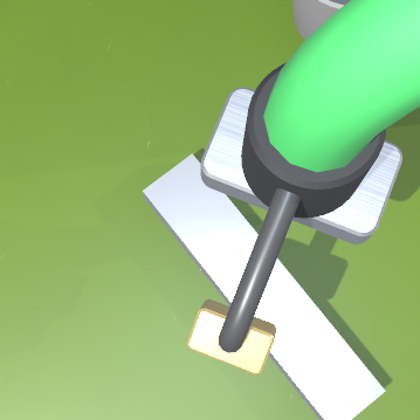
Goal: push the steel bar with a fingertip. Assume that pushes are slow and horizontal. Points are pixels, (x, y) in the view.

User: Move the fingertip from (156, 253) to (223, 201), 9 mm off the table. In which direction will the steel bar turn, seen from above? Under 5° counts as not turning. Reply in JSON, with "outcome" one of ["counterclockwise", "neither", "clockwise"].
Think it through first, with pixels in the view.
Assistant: In the view, it goes mostly right.
The center of mass is at (260, 290).
The push's line passes above the center of mass.
Pushing right, above the center of mass, turns it clockwise.
Answer: {"outcome": "clockwise"}
